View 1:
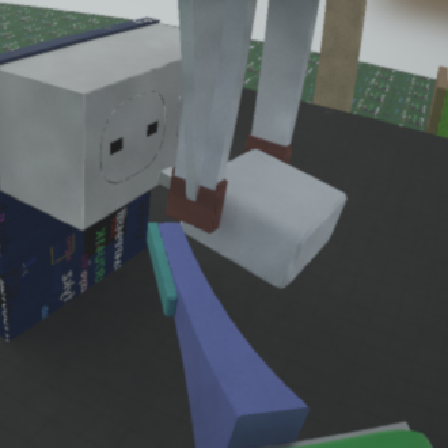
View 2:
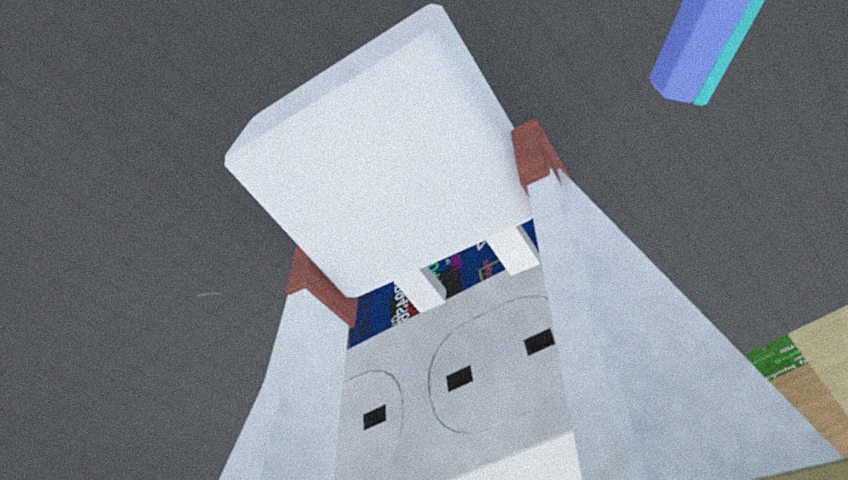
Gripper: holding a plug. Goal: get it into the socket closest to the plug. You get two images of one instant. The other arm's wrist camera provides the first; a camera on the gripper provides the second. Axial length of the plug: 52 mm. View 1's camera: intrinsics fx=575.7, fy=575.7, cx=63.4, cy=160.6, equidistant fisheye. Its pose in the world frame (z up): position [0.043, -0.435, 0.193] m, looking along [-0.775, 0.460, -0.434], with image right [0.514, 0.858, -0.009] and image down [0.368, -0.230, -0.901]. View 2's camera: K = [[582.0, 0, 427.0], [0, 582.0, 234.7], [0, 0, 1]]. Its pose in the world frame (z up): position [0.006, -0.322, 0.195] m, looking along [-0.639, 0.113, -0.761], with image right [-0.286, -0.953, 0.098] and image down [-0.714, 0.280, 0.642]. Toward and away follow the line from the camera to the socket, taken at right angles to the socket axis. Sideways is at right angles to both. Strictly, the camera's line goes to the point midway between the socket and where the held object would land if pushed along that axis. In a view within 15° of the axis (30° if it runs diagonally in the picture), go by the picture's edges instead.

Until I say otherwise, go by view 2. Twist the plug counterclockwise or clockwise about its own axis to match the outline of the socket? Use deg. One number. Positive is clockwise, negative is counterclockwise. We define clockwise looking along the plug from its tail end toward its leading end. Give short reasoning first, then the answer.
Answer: Across its leading end, its midline runs from [422, 307] to [539, 259]
Matched to the socket, that would run from [422, 312] to [538, 254]
So it's rolled about 6° clockwise
Final answer: -6

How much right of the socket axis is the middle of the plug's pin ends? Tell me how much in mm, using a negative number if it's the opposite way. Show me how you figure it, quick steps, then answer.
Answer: Leading end at [478, 284], socket at [498, 360]
Gap along the axis ≈ 25.8 mm
Pushed straight in, it lands at [530, 345]
Its miss has a component of 34.2 px right
Scale that way ≈ 4.18 px/mm
Offset = 34.2 / 4.18 = 8.2 mm
Final answer: 8.2

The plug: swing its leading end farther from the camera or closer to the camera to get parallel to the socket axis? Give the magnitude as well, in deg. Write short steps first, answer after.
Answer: Leading end at [478, 284]
50 mm back along its center line: [334, 90]
If it were straight, that would be at [329, 109]
The difference has a component of 14.2 px farther from the camera
At about 2.16 px/mm, that's 14.2 / 2.16 = 6.6 mm
Its tail end leans asin(6.6 / 50) = 8° that way, so its leading end points closer to the camera
Final answer: farther, 8°
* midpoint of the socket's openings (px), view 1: [135, 137]
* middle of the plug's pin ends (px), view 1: [181, 165]
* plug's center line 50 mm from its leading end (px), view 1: [313, 236]
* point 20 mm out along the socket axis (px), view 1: [180, 152]
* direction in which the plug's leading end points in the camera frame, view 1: [-0.72, -0.42, 0.56]
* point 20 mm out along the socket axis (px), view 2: [456, 316]
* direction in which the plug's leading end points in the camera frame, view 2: [0.54, 0.70, 0.47]
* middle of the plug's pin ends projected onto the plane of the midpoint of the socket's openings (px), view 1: [120, 144]

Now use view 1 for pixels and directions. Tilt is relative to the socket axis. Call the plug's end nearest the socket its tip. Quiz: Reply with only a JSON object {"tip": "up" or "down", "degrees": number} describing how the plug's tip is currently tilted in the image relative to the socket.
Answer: {"tip": "up", "degrees": 8}

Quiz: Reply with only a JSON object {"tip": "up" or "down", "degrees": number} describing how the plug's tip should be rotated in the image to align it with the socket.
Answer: {"tip": "down", "degrees": 8}
